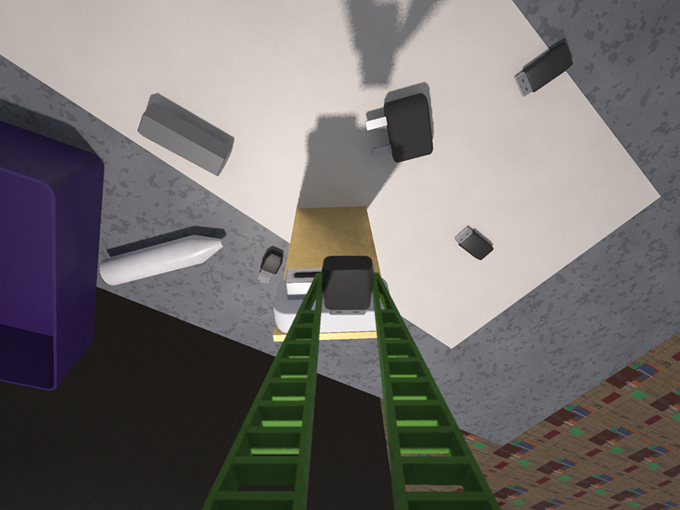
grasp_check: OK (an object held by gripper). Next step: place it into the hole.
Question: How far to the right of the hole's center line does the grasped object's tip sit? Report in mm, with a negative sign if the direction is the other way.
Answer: 17.4
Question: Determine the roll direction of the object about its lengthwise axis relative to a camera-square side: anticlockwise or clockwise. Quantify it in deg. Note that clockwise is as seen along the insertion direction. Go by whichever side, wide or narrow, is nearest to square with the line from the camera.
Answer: Anticlockwise, 1 degree
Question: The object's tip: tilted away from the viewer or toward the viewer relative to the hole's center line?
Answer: Away
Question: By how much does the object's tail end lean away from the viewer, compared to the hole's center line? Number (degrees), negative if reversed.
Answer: -21
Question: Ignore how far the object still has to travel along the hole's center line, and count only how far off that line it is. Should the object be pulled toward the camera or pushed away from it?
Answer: pushed
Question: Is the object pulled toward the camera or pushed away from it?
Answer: pulled
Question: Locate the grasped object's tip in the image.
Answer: (347, 310)
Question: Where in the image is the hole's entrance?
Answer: (309, 274)
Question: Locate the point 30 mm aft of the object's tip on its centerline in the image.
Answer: (347, 273)
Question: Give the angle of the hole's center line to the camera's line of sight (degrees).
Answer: 55 degrees
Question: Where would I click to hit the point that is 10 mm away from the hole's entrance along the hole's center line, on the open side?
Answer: (308, 259)
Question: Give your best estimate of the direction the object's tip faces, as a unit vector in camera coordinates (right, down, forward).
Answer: [0.01, 0.60, 0.80]
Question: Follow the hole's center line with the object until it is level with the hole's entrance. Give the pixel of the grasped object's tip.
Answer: (347, 317)
